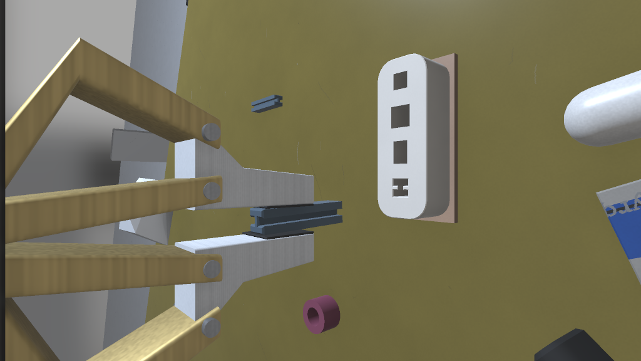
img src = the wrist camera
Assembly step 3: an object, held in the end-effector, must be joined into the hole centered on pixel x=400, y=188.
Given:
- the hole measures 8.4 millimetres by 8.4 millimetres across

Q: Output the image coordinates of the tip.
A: [335, 211]
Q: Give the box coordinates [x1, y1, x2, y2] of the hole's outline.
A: [392, 179, 407, 197]
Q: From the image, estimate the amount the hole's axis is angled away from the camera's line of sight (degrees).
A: 35.4°
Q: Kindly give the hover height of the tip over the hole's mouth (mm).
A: 46 mm
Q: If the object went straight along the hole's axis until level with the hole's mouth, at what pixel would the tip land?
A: [406, 205]
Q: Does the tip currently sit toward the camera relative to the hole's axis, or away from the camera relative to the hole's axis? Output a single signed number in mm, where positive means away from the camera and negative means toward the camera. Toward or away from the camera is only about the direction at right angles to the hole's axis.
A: -3
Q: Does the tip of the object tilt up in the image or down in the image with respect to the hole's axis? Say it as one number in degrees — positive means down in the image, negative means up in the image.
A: -2.1
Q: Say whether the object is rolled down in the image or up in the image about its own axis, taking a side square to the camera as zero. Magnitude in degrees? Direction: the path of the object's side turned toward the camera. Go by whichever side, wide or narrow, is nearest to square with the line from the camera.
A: Down, 8.9°
